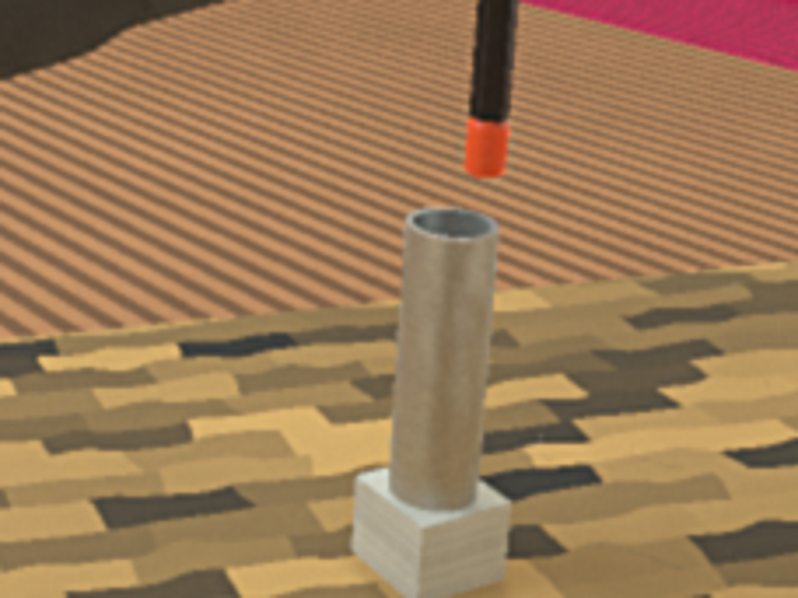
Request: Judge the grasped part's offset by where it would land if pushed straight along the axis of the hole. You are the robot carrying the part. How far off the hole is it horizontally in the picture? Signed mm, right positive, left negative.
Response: +5.3 mm
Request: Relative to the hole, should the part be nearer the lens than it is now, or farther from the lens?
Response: Nearer
